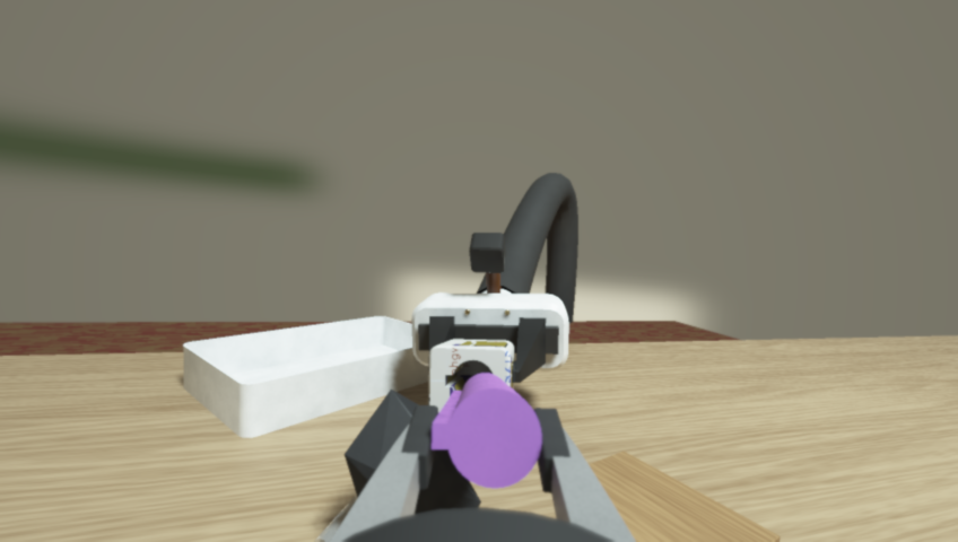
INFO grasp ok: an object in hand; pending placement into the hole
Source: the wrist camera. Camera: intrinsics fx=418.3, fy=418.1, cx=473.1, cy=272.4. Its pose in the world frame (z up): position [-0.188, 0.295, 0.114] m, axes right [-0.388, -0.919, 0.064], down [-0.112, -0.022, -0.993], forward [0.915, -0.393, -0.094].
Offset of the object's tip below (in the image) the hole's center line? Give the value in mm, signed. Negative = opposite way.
2.8

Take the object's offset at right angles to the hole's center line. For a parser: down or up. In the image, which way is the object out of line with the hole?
down

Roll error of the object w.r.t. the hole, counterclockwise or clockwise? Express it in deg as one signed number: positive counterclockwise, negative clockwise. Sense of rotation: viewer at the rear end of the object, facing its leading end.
0

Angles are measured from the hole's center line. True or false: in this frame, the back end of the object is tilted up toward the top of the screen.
True

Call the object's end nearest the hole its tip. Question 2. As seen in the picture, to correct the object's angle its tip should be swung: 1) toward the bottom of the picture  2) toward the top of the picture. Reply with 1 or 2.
2

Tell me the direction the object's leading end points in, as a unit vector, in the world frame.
[0.87, -0.39, -0.29]

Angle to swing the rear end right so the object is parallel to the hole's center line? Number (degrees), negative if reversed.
-8

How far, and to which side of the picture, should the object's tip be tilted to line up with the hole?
8° to the right

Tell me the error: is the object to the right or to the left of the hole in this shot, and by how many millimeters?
To the right, 10.9 millimeters

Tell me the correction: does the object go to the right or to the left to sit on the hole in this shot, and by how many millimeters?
To the left, 10.9 millimeters

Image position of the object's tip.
[485, 397]

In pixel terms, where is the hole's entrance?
[473, 381]

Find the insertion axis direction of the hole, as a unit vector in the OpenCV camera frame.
[0.14, 0.08, 0.99]

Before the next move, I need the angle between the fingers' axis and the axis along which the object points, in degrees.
22

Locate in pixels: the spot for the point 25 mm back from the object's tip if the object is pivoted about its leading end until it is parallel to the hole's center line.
[479, 409]

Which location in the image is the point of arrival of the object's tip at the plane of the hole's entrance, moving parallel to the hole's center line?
[491, 387]

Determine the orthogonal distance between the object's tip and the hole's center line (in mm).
11.2
